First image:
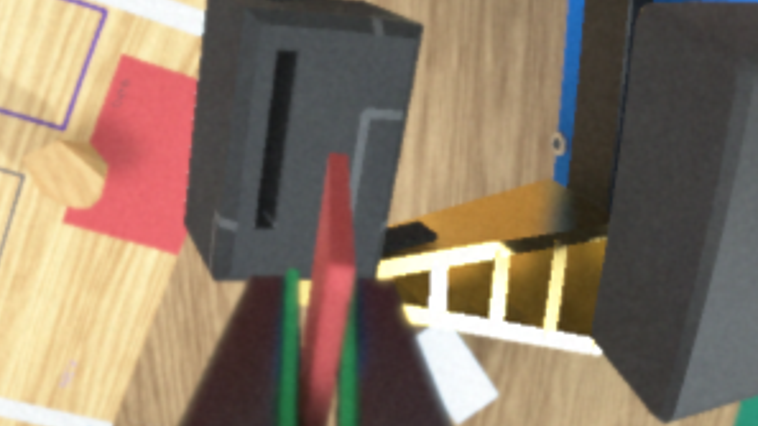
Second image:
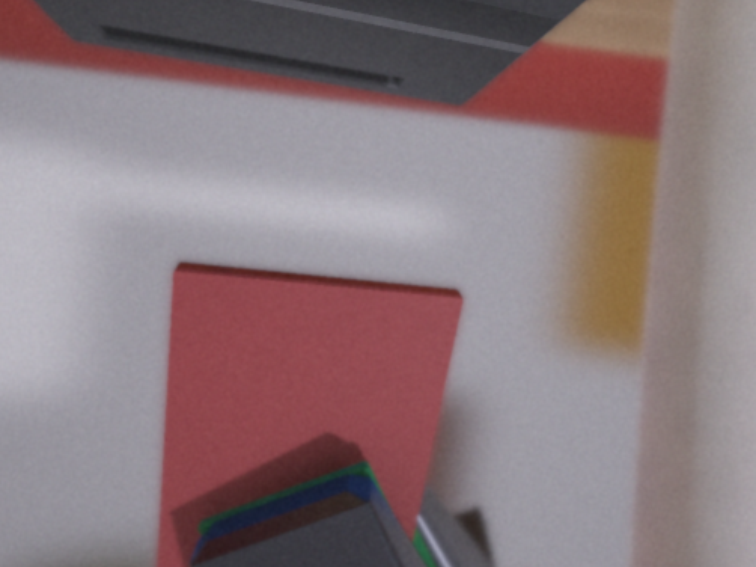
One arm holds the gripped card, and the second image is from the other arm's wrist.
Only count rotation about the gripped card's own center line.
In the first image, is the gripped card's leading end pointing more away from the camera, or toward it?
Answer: away
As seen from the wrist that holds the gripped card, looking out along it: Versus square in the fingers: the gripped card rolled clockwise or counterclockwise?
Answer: clockwise
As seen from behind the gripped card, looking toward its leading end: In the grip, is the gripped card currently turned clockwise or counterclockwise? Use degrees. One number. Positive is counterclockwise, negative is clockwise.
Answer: -6
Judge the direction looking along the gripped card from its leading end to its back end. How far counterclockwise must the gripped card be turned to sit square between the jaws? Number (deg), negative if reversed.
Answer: -6
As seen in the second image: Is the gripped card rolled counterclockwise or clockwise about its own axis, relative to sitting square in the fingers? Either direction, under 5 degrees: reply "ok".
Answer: counterclockwise
